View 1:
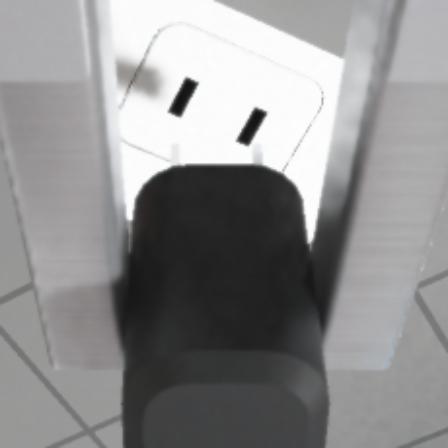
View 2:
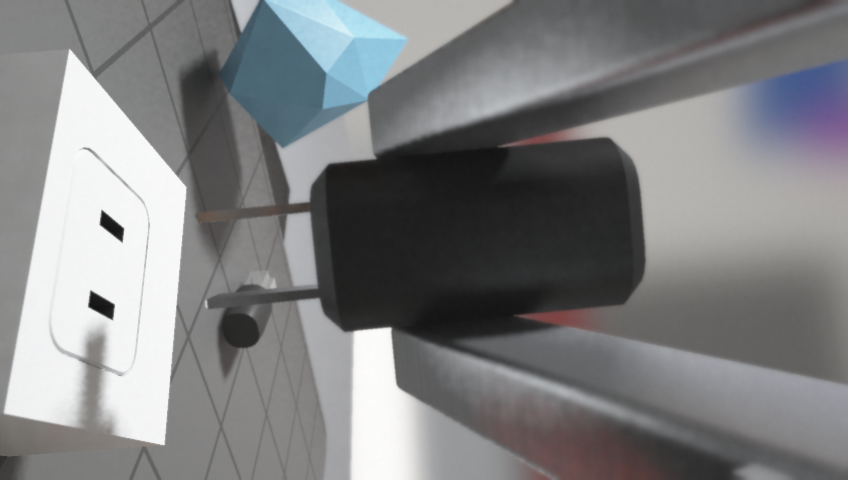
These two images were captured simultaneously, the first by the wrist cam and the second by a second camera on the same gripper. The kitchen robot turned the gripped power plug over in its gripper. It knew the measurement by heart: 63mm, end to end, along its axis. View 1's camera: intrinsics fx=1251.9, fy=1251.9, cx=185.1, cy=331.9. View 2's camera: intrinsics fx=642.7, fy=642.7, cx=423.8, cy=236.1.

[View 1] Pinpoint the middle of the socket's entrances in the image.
(217, 112)
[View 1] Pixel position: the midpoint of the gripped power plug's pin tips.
(215, 158)
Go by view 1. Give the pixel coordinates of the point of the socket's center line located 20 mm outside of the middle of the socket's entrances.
(217, 175)
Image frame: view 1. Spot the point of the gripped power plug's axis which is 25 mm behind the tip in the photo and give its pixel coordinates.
(218, 252)
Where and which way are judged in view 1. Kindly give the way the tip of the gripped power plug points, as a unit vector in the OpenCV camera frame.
[0.00, -0.64, 0.77]
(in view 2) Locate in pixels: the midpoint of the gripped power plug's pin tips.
(206, 259)
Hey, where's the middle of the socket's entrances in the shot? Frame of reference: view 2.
(107, 265)
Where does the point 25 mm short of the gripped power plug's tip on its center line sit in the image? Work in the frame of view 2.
(371, 243)
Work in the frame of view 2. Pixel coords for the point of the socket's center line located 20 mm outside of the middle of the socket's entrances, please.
(239, 255)
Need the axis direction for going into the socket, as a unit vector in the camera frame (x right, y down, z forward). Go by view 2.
[-1.00, 0.08, 0.01]
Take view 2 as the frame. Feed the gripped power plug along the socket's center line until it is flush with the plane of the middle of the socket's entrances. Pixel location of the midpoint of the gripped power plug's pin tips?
(107, 267)
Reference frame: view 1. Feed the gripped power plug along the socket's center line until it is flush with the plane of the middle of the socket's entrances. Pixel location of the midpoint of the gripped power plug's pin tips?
(215, 112)
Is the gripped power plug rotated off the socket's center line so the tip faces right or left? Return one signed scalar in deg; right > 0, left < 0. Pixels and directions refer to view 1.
-1
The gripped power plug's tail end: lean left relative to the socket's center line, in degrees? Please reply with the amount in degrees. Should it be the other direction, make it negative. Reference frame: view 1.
-1
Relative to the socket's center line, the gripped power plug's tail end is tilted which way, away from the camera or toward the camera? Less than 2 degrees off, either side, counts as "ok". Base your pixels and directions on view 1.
ok
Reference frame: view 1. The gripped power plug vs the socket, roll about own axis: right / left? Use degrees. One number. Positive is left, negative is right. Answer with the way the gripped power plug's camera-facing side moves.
25
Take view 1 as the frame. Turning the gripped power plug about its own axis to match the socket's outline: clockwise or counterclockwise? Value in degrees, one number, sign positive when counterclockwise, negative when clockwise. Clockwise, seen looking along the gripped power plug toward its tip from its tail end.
-25
